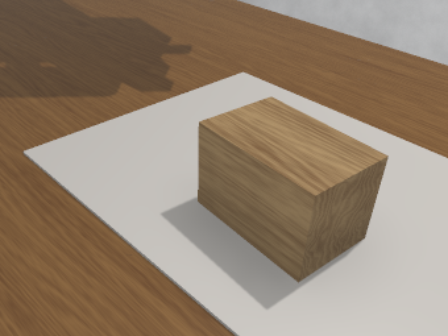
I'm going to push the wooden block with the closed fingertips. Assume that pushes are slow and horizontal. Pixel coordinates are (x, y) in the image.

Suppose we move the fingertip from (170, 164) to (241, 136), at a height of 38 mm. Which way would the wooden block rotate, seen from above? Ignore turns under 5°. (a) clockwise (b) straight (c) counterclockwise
a
